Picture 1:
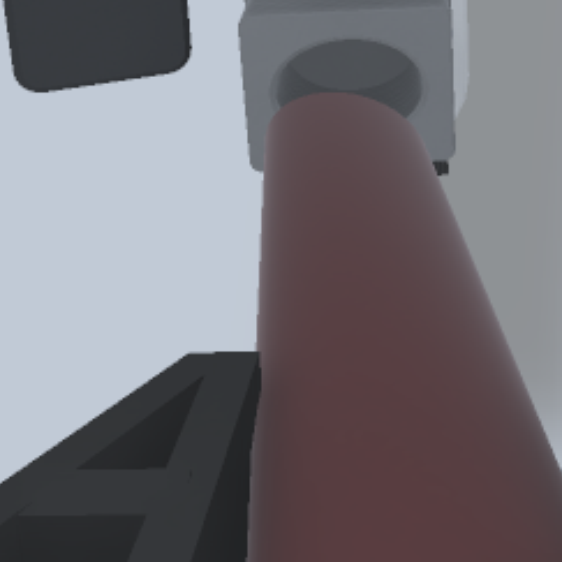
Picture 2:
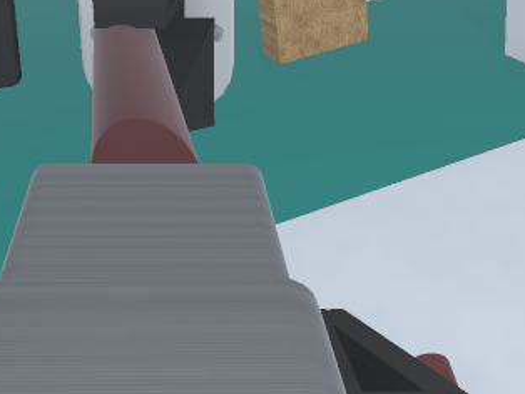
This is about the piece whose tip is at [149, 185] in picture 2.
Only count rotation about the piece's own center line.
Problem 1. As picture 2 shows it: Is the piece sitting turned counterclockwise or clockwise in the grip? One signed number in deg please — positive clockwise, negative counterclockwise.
-22
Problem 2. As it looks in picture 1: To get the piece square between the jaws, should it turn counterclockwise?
yes
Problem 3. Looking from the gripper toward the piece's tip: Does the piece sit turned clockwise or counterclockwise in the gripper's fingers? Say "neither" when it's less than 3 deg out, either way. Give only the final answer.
clockwise
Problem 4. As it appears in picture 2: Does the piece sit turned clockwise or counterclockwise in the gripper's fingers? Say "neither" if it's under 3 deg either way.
counterclockwise
